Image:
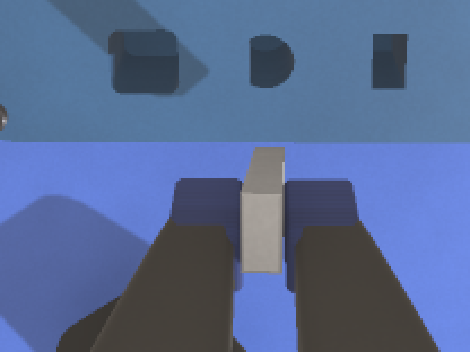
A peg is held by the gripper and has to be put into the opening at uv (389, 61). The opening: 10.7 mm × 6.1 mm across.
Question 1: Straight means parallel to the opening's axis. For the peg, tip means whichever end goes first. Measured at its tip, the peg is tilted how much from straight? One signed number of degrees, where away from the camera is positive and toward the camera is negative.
+21°

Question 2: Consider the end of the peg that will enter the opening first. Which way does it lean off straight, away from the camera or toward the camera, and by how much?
Away from the camera, 21°

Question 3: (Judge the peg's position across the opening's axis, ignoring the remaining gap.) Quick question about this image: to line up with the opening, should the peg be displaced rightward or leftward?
It should be displaced rightward.

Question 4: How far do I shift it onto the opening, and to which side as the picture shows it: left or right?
24.1 mm to the right

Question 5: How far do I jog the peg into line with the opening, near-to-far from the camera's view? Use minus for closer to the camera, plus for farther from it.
-13.6 mm

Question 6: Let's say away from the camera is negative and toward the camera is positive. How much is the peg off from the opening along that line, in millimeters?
-13.6 mm
